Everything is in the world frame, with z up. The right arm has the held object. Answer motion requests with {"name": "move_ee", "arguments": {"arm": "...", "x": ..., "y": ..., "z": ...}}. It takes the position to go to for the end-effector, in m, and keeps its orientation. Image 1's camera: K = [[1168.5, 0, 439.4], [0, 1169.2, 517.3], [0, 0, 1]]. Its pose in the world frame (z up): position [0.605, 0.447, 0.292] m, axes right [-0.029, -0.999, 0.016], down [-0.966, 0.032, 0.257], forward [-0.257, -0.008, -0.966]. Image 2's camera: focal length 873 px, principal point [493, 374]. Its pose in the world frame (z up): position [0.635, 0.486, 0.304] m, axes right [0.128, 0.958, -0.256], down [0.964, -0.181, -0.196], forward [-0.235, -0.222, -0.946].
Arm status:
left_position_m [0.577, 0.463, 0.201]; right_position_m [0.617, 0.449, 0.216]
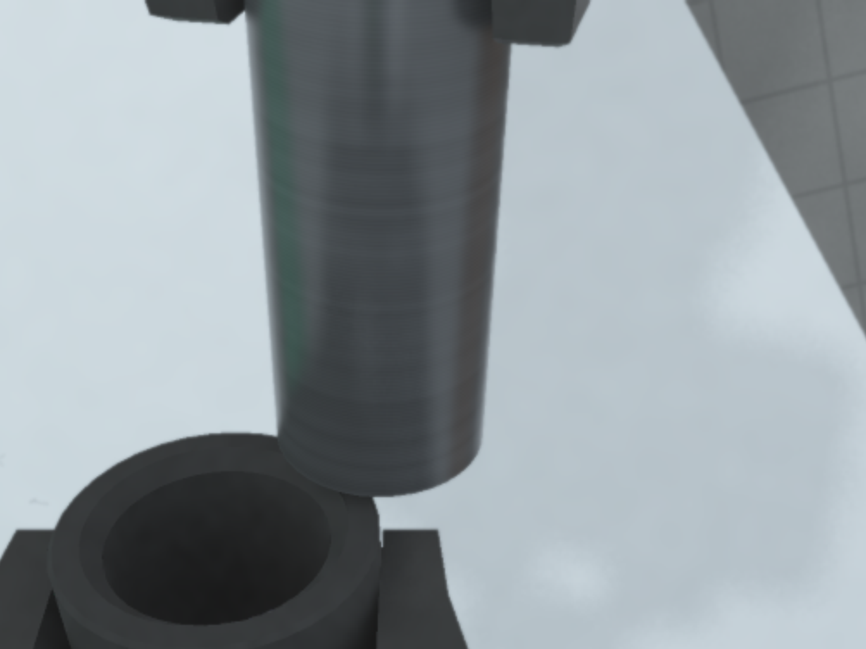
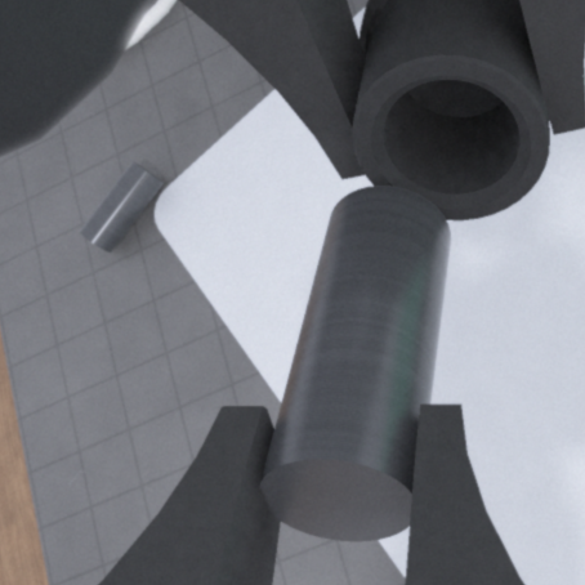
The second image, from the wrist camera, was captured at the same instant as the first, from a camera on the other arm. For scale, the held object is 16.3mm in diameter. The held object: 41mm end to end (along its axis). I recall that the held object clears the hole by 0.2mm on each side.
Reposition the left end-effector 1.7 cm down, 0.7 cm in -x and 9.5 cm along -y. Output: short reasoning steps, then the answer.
Now at [0.577, 0.463, 0.201]
Move by [-0.007, -0.095, -0.017]
x: 0.577 - 0.007 = 0.570
y: 0.463 - 0.095 = 0.368
z: 0.201 - 0.017 = 0.184
Final answer: {"name": "move_ee", "arguments": {"arm": "left", "x": 0.570, "y": 0.368, "z": 0.184}}
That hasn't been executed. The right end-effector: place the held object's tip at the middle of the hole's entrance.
{"name": "move_ee", "arguments": {"arm": "right", "x": 0.612, "y": 0.461, "z": 0.225}}
